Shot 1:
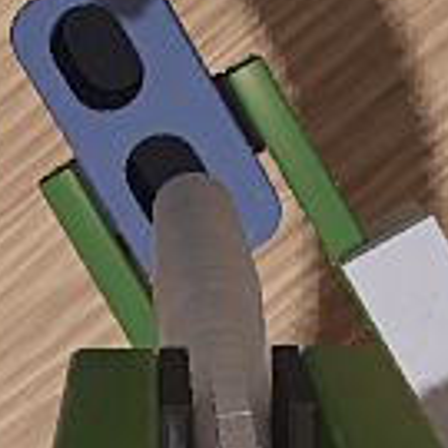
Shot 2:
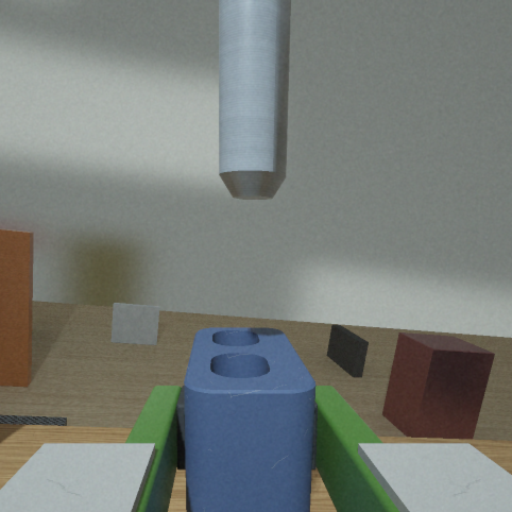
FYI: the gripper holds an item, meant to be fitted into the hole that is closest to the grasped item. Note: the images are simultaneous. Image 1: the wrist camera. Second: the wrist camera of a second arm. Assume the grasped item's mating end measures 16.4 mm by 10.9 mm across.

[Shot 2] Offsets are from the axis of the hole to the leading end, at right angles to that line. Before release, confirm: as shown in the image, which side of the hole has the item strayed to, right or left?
Right
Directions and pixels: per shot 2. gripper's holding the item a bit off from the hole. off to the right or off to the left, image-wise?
to the right
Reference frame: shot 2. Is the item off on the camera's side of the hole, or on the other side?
the camera's side
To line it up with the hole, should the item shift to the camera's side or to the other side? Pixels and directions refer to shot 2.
the other side
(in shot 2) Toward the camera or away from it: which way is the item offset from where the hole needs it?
Toward
